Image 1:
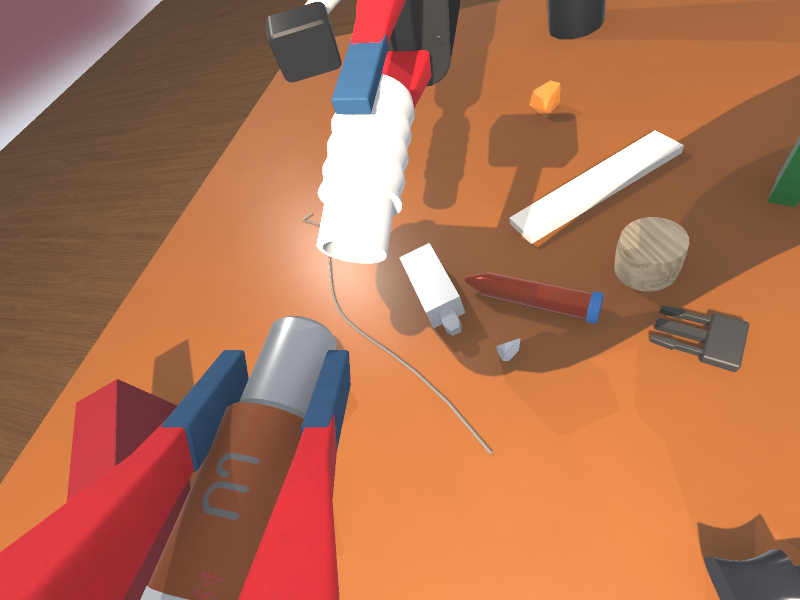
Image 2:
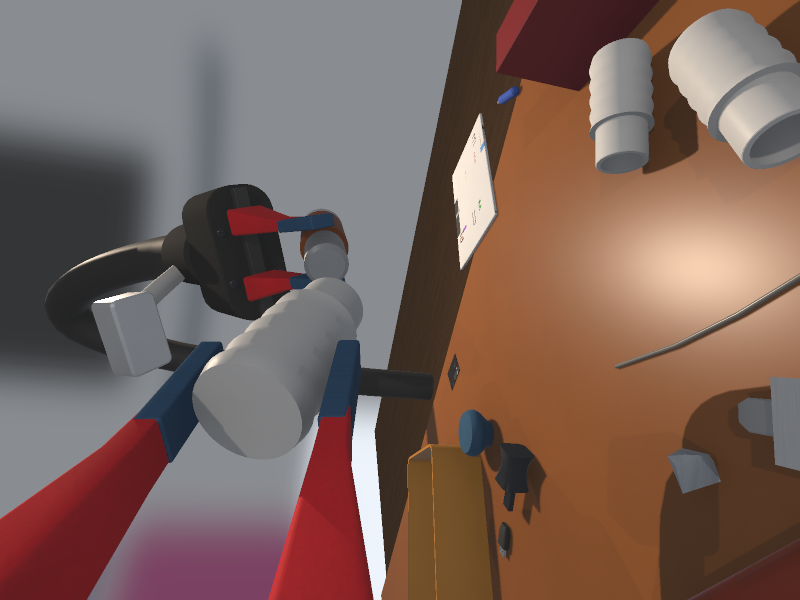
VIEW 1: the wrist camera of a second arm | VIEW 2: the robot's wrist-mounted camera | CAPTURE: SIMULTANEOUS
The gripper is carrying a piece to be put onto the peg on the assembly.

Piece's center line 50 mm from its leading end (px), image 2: [277, 374]
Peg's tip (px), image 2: [326, 265]
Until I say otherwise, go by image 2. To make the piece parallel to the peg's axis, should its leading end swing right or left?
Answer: Left
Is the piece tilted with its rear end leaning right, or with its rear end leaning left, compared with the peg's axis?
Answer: Left
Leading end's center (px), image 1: [351, 252]
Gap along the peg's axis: 0.036 m
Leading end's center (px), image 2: [331, 307]
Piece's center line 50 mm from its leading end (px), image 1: [370, 137]
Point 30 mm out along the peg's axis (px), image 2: [329, 288]
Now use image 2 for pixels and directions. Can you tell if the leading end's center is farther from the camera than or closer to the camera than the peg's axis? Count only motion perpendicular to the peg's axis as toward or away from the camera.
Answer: Farther
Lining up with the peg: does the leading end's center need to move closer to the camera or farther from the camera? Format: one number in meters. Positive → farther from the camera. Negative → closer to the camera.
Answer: -0.006
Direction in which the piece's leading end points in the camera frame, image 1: [-0.12, 0.96, -0.24]
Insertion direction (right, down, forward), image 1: [-0.18, 0.80, -0.58]
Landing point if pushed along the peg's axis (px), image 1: [324, 332]
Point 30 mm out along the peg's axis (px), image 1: [331, 262]
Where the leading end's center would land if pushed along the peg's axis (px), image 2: [328, 278]
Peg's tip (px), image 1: [306, 330]
